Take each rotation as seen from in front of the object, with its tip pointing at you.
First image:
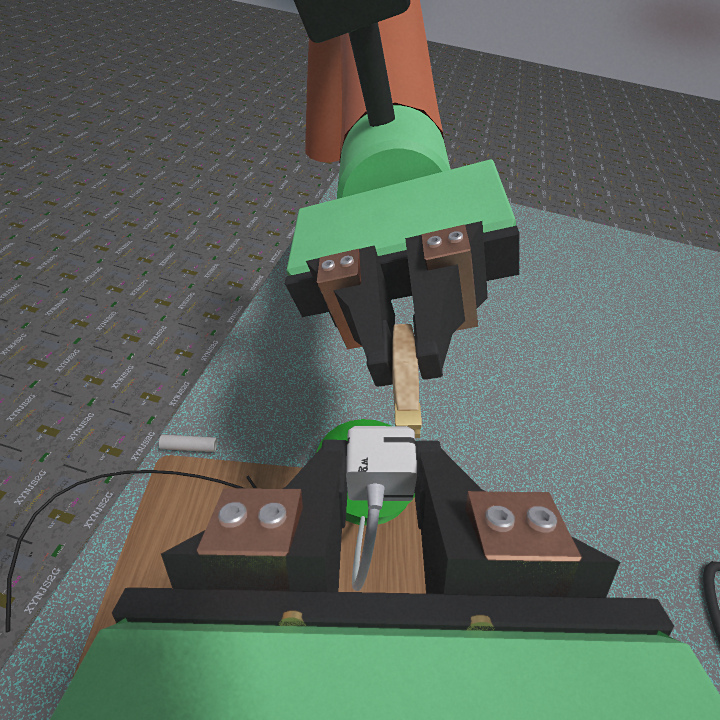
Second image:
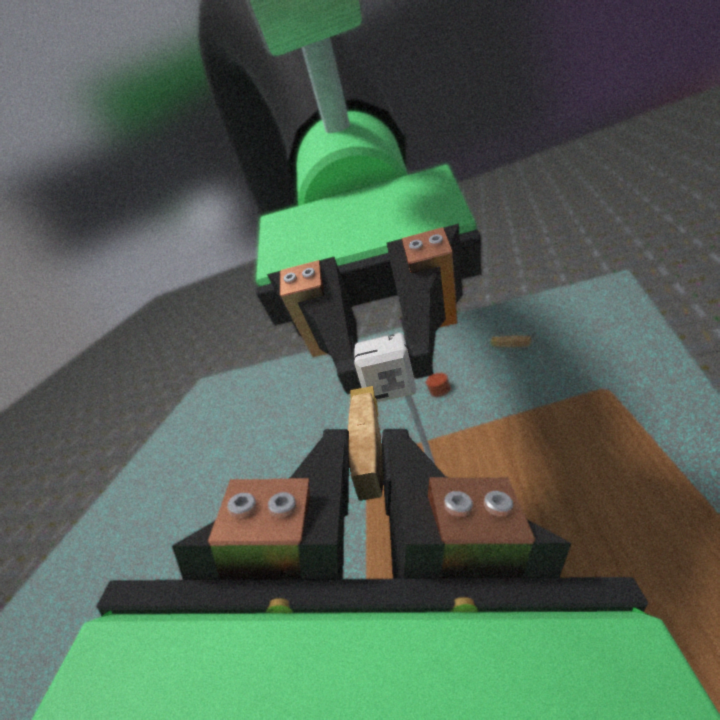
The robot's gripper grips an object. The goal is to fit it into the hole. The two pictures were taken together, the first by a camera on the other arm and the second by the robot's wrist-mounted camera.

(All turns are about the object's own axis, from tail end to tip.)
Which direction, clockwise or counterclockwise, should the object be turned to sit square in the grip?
counterclockwise
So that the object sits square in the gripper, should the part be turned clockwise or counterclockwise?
counterclockwise
